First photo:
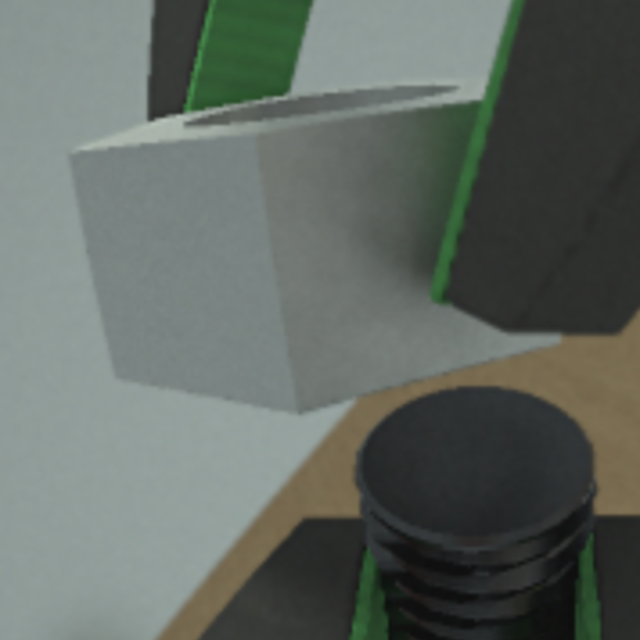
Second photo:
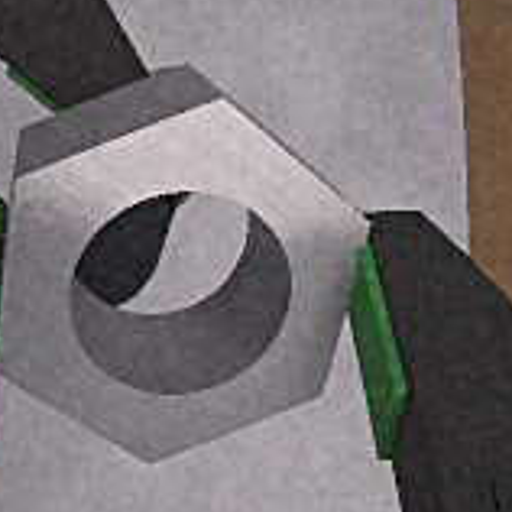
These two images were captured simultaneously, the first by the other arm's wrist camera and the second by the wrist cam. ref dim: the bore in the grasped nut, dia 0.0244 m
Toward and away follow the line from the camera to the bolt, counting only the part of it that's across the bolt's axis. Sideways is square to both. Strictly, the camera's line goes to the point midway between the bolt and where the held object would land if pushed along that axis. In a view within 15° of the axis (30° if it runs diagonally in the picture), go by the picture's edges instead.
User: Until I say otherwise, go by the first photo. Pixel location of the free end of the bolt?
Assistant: [474, 454]
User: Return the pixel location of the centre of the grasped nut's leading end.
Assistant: [348, 318]
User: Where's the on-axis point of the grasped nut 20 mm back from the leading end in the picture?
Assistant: [321, 106]
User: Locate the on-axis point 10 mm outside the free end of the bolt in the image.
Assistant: [471, 369]
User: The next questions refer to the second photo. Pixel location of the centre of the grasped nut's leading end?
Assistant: [156, 230]
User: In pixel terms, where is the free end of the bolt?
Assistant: [81, 240]
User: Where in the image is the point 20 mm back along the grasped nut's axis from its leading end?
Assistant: [181, 297]
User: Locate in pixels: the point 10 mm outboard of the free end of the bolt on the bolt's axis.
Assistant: [67, 260]
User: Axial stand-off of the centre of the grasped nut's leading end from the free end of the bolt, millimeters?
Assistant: 11.6 mm
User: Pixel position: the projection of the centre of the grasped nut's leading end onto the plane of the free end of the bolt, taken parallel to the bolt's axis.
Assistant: [164, 209]
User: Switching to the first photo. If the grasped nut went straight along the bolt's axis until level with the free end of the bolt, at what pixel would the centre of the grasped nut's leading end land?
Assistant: [361, 415]
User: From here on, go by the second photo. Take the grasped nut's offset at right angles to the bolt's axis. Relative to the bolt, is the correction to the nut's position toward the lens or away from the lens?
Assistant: Away from the lens
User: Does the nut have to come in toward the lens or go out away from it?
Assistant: out
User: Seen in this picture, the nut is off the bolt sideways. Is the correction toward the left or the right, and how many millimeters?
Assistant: Toward the left, 8.3 mm
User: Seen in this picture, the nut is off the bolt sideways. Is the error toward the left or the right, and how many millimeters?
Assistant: Toward the right, 8.3 mm
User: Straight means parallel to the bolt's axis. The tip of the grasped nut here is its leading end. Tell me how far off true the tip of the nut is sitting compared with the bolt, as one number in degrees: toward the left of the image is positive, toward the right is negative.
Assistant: 15.0°
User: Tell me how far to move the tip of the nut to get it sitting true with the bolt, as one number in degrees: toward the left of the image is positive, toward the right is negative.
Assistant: -15.0°
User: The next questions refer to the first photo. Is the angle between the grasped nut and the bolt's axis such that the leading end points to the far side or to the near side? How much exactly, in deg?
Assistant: near side, 14.9 degrees
